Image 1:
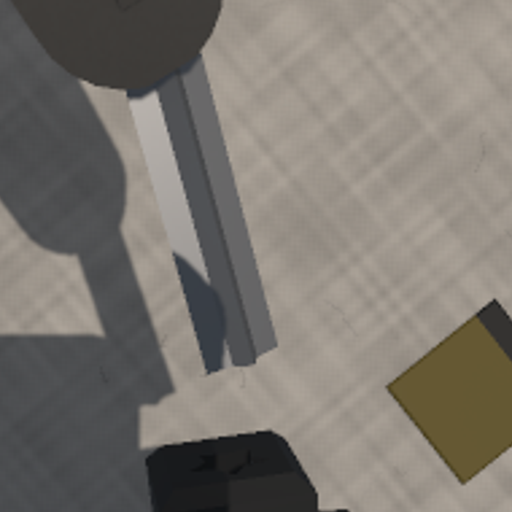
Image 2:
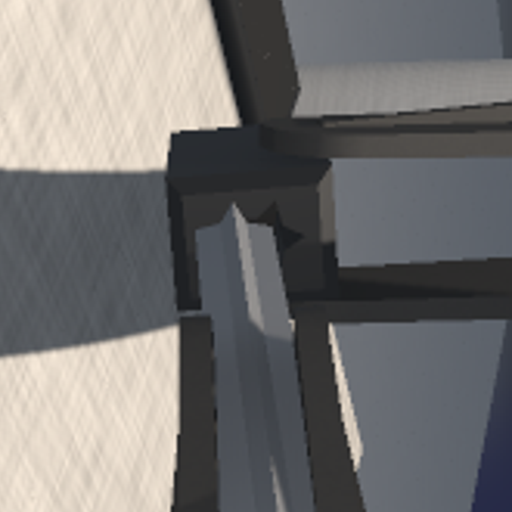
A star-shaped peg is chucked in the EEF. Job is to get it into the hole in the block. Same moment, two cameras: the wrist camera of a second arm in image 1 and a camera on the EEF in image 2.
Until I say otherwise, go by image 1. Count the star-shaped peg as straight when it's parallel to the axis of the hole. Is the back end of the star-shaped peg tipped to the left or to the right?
left

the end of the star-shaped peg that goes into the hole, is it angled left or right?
right

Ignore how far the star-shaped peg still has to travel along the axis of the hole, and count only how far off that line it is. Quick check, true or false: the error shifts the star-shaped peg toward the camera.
False

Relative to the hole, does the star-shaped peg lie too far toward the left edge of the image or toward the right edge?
It lies too far toward the right edge.

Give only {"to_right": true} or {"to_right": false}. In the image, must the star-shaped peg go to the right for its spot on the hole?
{"to_right": false}

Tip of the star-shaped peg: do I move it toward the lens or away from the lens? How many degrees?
Toward the lens, 2°
